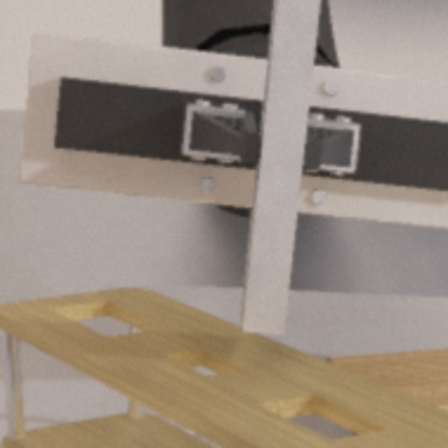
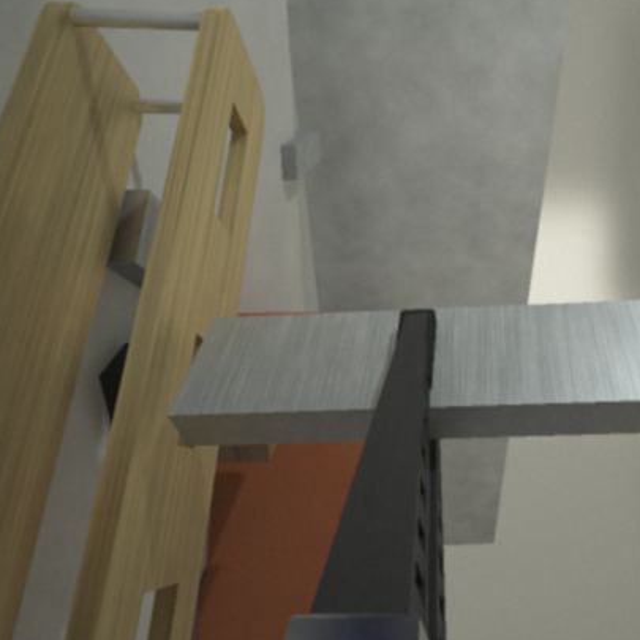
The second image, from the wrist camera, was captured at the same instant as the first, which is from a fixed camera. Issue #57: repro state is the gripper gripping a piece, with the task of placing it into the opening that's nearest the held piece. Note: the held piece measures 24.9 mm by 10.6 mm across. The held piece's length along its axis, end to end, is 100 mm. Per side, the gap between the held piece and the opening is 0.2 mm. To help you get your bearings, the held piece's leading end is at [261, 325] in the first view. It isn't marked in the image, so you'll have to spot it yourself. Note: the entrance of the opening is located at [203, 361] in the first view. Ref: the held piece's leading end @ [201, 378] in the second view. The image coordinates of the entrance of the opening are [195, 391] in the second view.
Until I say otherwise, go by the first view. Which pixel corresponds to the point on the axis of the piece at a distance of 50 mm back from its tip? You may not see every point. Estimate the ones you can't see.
[281, 137]

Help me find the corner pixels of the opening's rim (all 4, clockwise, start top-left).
[163, 355], [201, 349], [245, 368], [206, 375]

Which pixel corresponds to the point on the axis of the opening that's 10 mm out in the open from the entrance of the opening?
[202, 324]

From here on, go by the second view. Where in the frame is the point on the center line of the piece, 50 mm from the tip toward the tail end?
[436, 370]

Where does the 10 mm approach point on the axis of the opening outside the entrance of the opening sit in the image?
[238, 390]

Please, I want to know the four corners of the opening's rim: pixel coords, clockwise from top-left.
[196, 333], [210, 344], [194, 449], [176, 445]

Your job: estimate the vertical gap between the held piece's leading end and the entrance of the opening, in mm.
7 mm

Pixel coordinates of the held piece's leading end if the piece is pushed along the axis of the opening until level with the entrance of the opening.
[166, 379]

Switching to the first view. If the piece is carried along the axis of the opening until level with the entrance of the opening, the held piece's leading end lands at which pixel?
[262, 351]

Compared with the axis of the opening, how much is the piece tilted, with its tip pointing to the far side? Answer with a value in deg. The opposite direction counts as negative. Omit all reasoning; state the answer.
-4

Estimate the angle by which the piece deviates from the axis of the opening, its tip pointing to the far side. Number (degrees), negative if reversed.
-4

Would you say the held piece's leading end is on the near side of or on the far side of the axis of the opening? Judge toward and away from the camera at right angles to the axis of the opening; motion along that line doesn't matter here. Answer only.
far side

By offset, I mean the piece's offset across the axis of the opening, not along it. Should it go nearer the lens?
Yes

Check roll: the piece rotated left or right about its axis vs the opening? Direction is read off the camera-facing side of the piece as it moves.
left

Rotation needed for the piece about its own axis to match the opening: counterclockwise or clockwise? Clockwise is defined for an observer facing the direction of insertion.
counterclockwise

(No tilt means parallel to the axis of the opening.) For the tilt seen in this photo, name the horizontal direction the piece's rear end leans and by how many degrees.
Right, 8°

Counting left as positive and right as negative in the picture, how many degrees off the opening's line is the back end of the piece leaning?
-8°

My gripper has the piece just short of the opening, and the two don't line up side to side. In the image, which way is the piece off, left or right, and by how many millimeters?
Right, 15 mm

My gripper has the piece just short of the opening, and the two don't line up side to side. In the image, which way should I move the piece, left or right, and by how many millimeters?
Left, 15 mm

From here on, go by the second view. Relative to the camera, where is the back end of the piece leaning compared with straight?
Toward the camera

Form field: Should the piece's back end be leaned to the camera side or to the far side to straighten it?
The back end should be leaned 9° to the far side.
